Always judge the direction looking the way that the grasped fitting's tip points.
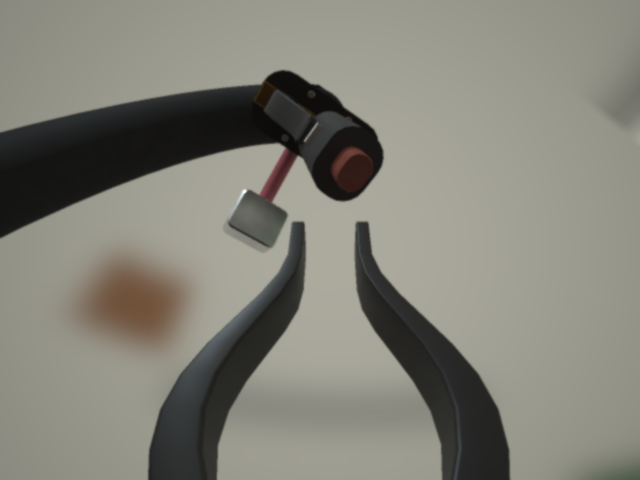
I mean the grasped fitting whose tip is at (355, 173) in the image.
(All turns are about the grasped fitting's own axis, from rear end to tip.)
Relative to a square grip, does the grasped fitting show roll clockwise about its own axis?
No
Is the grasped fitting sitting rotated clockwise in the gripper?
No
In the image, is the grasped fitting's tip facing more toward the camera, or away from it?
Toward
